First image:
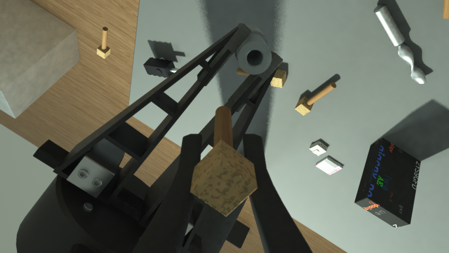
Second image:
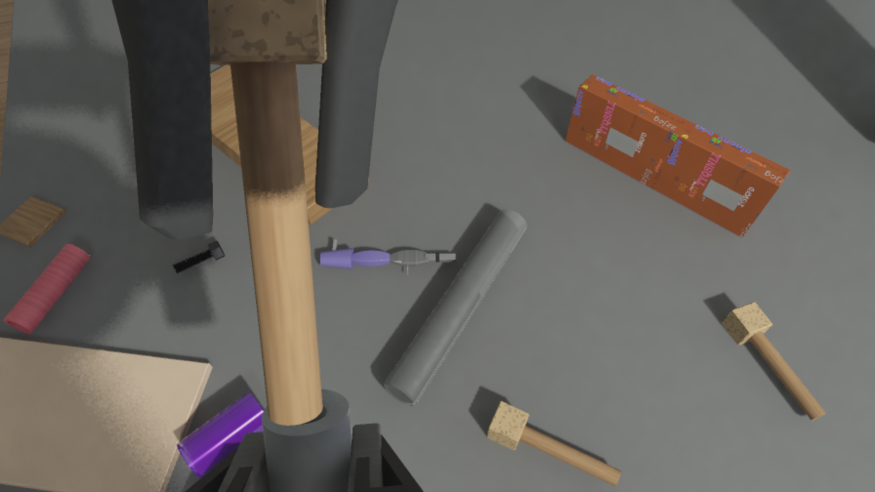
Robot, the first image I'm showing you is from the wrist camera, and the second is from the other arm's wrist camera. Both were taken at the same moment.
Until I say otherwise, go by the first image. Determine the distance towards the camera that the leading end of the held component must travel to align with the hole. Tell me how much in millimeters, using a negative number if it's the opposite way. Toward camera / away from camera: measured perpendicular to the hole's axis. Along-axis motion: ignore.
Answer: +18

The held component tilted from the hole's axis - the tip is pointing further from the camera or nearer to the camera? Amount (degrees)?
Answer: 0.0 degrees
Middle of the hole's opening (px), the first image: (254, 58)
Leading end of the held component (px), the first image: (223, 113)
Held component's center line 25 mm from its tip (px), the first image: (223, 138)
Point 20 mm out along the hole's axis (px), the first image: (259, 69)
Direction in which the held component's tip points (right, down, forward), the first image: [0.00, -0.42, 0.91]
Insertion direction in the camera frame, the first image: [0.00, -0.42, 0.91]
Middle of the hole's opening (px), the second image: (305, 410)
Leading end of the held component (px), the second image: (295, 410)
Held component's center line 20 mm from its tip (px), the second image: (282, 269)
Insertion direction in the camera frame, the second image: [0.01, 0.96, 0.28]
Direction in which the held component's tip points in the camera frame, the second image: [0.01, 0.96, 0.28]
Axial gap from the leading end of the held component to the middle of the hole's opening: 16 mm
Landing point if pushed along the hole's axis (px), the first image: (223, 101)

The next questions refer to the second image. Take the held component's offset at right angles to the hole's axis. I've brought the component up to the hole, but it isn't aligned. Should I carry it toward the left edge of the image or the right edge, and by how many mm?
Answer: The right edge, 2 mm

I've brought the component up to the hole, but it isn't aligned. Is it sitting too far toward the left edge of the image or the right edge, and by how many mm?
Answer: The left edge, 2 mm
